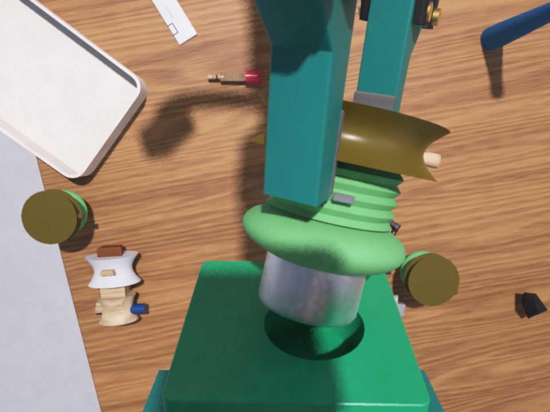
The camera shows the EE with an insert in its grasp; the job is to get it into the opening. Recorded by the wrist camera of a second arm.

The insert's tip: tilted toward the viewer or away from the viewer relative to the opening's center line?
Toward

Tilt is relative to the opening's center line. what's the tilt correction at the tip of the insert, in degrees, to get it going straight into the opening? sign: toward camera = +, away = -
-19.0°
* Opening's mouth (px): (313, 323)
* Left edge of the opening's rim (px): (264, 319)

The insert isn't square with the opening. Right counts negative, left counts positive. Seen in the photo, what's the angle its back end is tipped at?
-10.4°

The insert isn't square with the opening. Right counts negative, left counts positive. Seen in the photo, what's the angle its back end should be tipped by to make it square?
10.4°
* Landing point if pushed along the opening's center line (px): (305, 321)
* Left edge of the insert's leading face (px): (260, 295)
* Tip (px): (306, 306)
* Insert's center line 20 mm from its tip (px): (324, 226)
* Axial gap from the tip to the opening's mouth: 5 mm
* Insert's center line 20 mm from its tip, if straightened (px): (308, 233)
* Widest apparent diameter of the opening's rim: 100 px
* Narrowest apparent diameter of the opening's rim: 67 px
